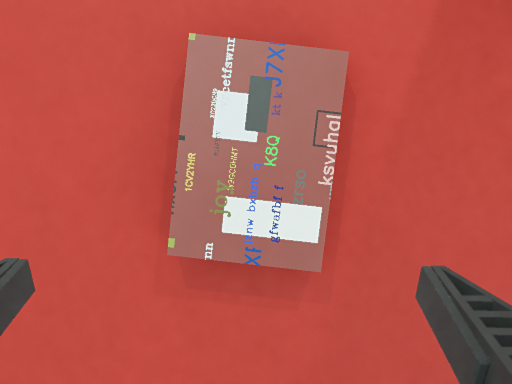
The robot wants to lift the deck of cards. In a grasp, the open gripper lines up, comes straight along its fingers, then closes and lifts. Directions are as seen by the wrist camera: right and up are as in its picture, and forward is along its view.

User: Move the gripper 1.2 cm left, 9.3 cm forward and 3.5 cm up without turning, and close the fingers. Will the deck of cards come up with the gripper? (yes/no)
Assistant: no

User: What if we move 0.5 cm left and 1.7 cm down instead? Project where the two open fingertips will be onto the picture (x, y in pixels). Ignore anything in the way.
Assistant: [11, 341] and [396, 348]

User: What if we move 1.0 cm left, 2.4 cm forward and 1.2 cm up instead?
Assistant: [40, 219] and [356, 225]

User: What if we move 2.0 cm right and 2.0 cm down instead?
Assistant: [111, 355] and [496, 362]

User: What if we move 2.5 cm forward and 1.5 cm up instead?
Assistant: [75, 209] and [386, 214]

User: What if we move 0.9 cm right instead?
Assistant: [70, 274] and [454, 281]

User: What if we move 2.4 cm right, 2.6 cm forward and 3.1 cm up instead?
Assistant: [152, 159] and [462, 164]
